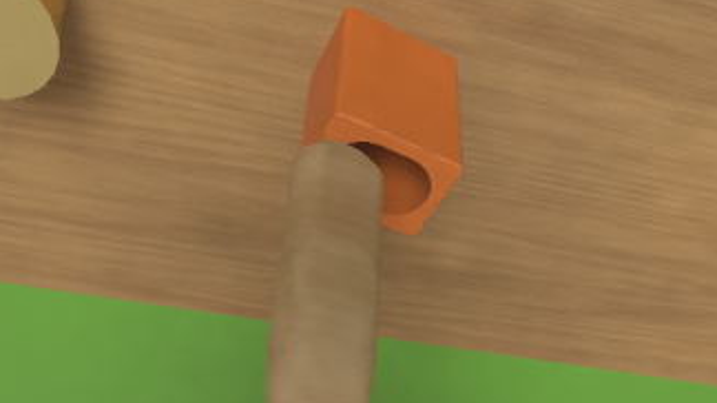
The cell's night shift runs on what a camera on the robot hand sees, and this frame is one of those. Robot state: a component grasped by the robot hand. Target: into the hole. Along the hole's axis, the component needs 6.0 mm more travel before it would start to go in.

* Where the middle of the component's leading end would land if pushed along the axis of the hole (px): (342, 135)
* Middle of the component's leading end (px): (339, 156)

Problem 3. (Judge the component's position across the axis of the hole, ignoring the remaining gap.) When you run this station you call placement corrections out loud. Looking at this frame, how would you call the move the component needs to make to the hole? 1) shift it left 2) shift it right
2

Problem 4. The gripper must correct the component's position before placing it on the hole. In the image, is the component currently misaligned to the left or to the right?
To the left
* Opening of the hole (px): (378, 180)
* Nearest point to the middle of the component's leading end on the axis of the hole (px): (377, 201)

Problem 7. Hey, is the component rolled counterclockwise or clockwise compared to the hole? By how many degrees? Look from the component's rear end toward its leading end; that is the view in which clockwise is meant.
0°

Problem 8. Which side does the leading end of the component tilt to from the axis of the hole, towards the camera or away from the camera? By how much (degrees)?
5° towards

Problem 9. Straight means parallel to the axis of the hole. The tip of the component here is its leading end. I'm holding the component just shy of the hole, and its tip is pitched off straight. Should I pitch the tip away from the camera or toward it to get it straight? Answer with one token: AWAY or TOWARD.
AWAY

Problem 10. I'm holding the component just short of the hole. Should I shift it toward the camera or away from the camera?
I should shift it away from the camera.

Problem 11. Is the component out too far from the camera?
No

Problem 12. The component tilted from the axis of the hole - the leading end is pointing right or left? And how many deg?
0°

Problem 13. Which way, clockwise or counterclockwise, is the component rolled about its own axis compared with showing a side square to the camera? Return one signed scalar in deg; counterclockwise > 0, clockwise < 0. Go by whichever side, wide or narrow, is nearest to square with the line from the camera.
-20
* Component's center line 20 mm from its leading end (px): (332, 241)
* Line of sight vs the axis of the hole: 40°
